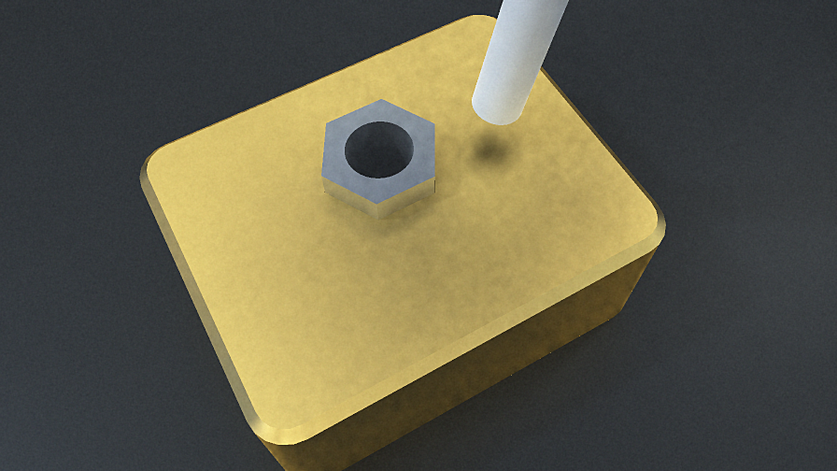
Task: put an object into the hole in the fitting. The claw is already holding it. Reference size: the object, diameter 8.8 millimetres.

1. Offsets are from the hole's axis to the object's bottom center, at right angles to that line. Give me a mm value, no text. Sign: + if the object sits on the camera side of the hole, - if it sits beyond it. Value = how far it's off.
-8.6
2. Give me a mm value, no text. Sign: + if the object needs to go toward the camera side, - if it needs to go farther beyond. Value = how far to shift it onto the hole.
8.6
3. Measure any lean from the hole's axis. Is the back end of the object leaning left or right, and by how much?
Right, 8.9°
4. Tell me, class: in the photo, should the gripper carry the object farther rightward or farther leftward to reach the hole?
It should carry it farther leftward.
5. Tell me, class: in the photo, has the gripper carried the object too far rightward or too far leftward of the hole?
It has carried it too far rightward.
